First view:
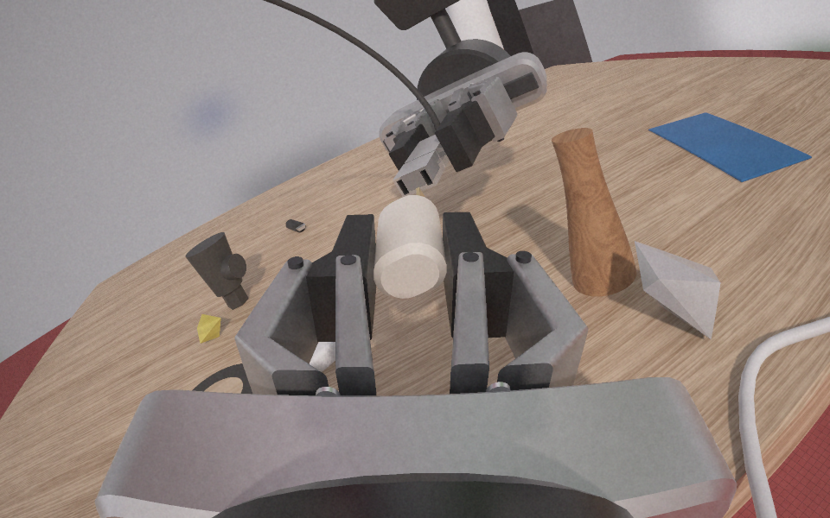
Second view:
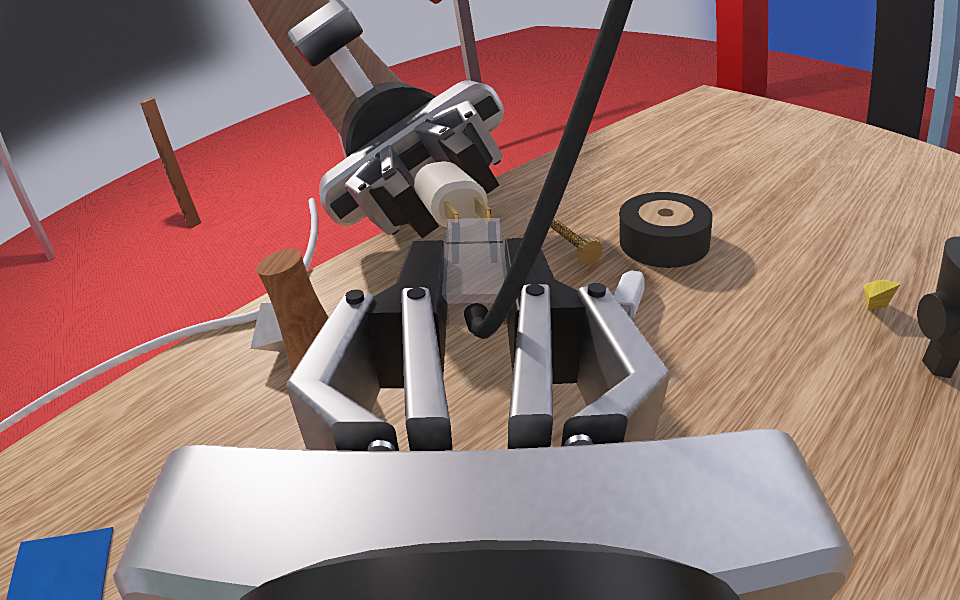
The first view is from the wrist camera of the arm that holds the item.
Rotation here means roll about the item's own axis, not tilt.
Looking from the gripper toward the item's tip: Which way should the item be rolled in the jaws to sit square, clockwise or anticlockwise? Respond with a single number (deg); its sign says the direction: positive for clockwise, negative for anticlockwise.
27.9
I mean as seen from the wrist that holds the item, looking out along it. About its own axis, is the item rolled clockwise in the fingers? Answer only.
No
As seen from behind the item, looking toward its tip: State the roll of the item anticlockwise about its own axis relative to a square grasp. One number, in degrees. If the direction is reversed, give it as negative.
27.9
